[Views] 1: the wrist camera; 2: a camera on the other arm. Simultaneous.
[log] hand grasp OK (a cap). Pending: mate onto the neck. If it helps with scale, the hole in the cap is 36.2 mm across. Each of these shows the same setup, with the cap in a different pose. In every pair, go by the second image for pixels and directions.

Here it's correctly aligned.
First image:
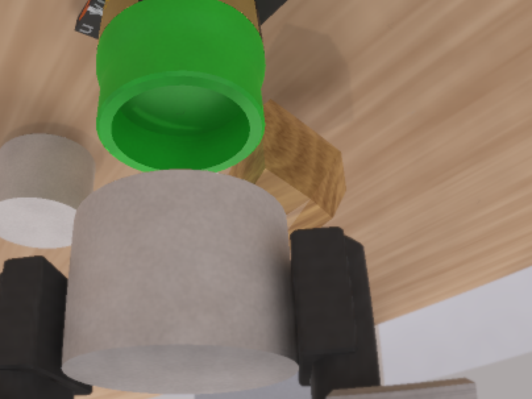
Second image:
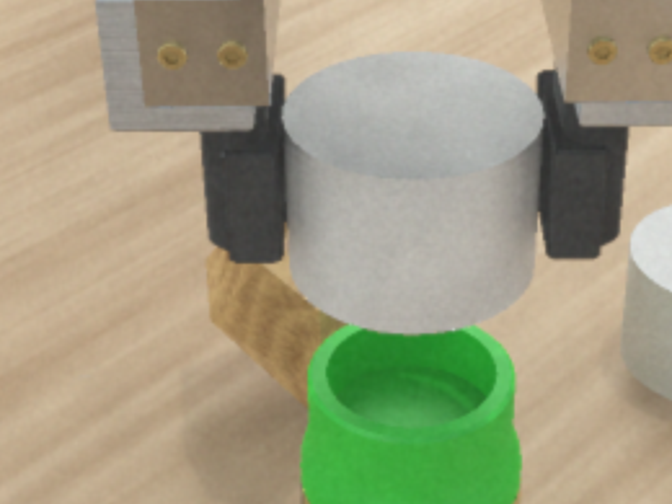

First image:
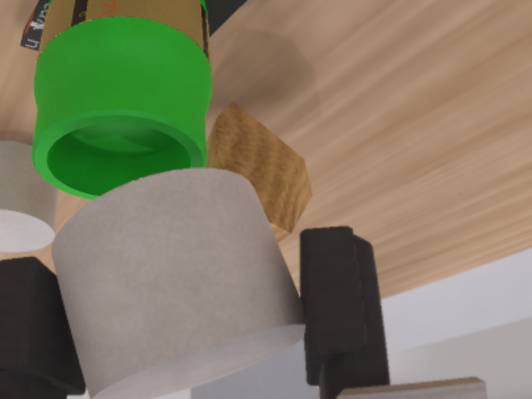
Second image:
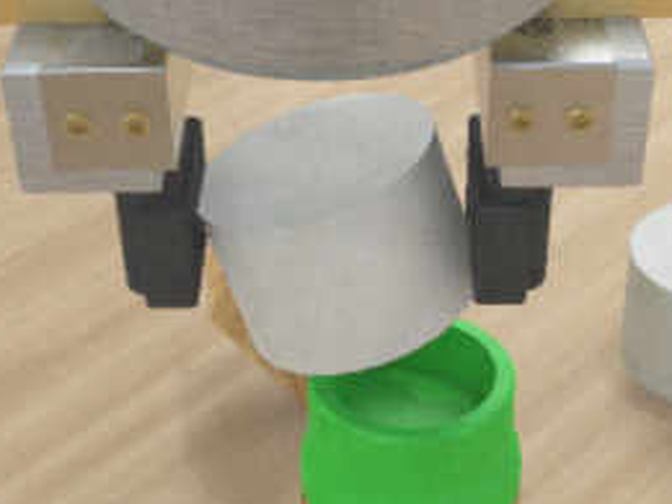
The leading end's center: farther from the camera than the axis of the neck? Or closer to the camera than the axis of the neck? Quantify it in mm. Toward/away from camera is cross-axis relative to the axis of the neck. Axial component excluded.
0.6 mm farther
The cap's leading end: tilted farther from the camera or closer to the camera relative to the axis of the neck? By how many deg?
2.5° closer

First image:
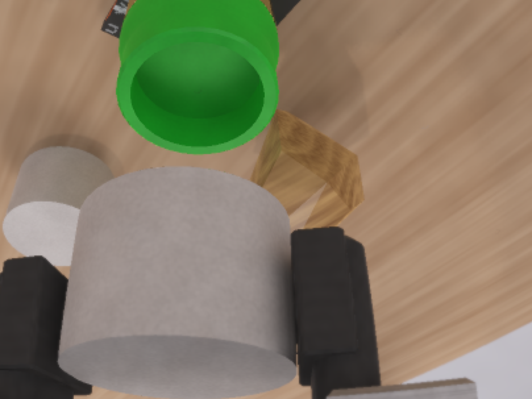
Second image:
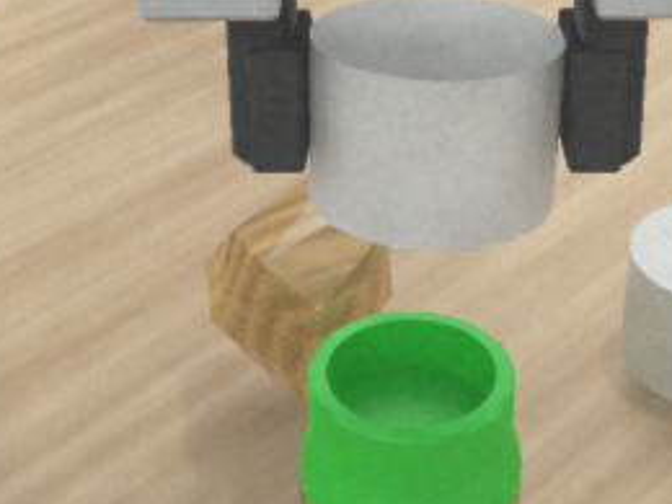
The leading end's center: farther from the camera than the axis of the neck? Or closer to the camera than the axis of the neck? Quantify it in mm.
6.9 mm farther
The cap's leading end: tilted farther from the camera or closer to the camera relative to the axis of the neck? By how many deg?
6.9° closer
